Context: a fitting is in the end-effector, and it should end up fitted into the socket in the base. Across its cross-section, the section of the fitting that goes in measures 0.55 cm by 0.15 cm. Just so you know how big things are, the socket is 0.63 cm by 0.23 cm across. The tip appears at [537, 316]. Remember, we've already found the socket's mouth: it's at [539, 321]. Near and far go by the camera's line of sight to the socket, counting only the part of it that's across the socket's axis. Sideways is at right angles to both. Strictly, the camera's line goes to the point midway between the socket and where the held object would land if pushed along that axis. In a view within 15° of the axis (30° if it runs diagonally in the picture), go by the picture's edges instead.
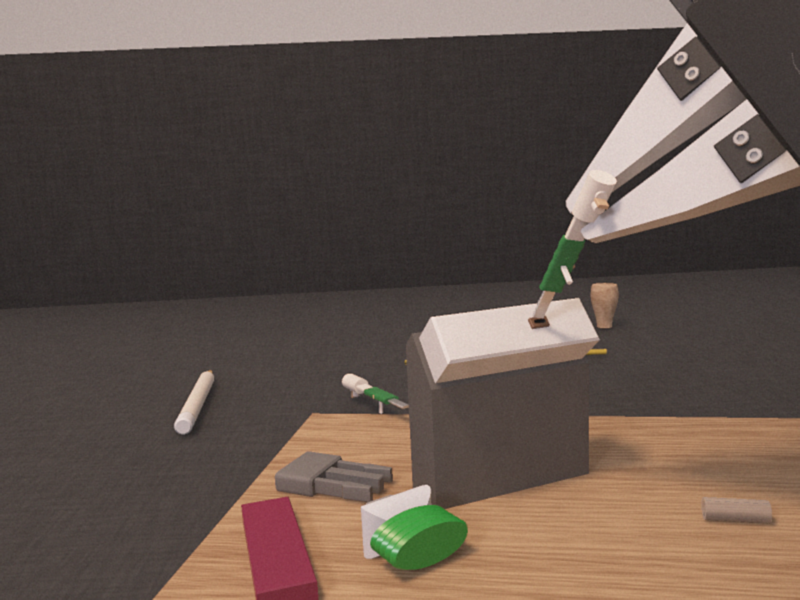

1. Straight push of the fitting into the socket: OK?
No. Swing the fitting's rear end 10.8° right and 10.6° towards the camera, pivoting on its tip. Turn it 15.9° counterclockwise, as seen from its rear end. Move the fitting 2 mm right. Then push it straight in.
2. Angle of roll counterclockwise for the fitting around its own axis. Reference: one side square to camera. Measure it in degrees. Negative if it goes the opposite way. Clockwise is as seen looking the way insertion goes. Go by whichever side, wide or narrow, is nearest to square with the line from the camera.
29.5
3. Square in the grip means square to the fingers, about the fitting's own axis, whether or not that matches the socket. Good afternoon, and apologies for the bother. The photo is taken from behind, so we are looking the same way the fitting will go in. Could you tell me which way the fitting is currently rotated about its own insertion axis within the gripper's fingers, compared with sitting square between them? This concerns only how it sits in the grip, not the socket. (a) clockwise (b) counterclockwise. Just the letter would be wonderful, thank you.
a
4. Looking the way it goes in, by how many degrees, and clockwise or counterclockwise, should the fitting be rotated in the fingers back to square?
It should be rotated 18.0° counterclockwise back to square.
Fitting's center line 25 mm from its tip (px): [557, 274]
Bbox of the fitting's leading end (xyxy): [531, 315, 543, 318]
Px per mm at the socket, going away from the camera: 1.7
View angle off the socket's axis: 41.7°
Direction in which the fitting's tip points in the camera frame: [-0.21, 0.74, 0.63]
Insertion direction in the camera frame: [-0.26, 0.54, 0.80]
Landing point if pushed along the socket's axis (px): [536, 318]
